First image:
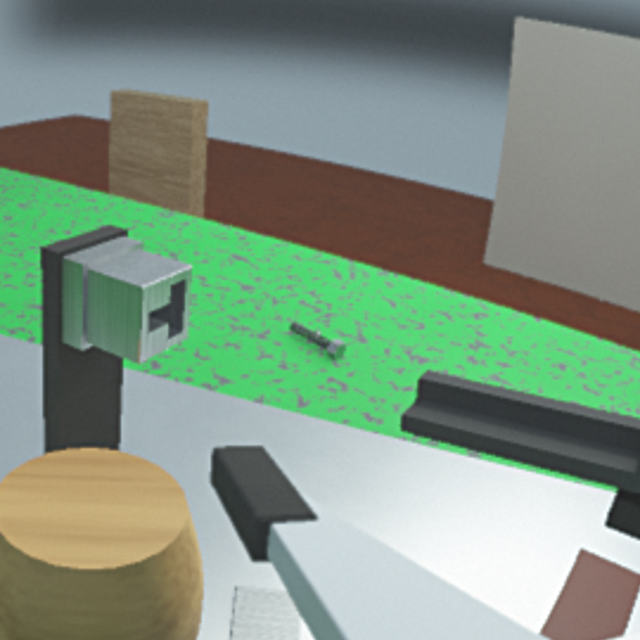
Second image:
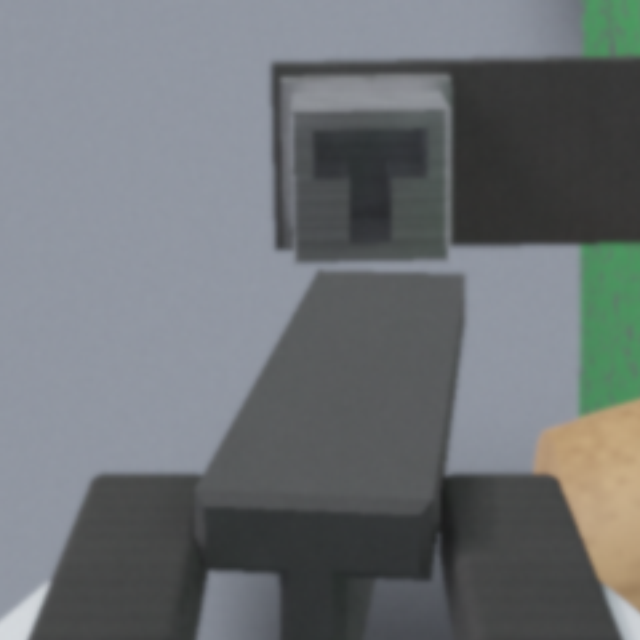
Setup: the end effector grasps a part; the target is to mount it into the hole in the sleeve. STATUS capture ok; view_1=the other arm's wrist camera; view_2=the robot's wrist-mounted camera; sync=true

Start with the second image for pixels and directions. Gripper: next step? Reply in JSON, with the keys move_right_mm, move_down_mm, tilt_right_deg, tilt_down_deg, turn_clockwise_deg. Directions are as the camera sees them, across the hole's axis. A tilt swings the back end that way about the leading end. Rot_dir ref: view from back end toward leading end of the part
{"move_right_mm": -0.1, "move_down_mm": -3.1, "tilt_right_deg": 7, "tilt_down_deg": 0, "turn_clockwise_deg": -1}

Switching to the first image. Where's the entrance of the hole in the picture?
[166, 314]

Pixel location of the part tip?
[410, 409]

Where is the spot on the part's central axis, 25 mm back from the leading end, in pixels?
[503, 432]

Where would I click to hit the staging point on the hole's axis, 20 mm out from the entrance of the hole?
[221, 333]

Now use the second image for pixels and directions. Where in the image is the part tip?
[391, 341]

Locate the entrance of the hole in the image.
[370, 186]

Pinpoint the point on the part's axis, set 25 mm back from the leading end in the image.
[371, 408]

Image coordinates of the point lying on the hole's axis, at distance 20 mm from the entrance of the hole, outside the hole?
[374, 210]

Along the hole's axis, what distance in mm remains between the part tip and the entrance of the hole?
81 mm

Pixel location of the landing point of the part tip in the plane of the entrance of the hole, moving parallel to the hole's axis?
[371, 206]

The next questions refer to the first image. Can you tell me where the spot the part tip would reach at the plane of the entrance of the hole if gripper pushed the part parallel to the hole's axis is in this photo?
[160, 317]

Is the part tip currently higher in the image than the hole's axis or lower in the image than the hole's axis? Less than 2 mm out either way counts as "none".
none

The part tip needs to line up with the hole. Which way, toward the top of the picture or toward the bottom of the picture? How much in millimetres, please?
2 mm up
